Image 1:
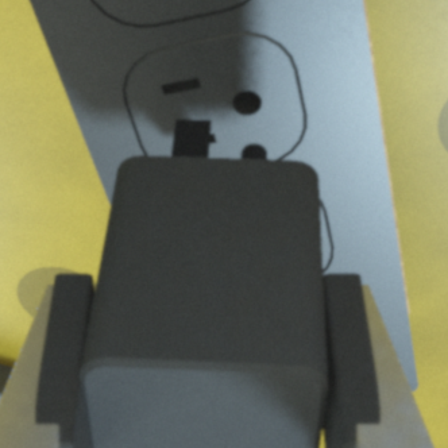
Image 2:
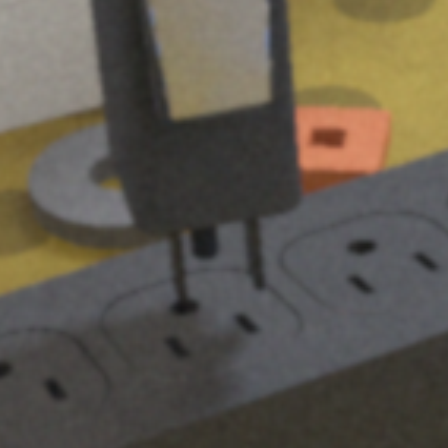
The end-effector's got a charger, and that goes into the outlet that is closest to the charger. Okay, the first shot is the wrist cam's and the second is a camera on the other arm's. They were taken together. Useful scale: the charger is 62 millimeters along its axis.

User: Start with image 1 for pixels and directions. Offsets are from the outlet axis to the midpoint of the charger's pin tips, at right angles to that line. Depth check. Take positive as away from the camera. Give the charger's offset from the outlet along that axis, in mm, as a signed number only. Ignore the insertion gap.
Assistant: +4
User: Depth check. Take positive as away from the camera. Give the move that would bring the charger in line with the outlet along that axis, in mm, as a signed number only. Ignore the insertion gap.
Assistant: -4
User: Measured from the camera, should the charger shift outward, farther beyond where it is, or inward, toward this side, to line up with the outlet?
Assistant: Inward
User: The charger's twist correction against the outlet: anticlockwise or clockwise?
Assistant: The twist correction is anticlockwise.
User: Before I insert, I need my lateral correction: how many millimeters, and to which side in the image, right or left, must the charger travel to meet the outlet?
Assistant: 1 mm, left
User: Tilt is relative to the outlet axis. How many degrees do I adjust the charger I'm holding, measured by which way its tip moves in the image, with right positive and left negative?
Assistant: -3°
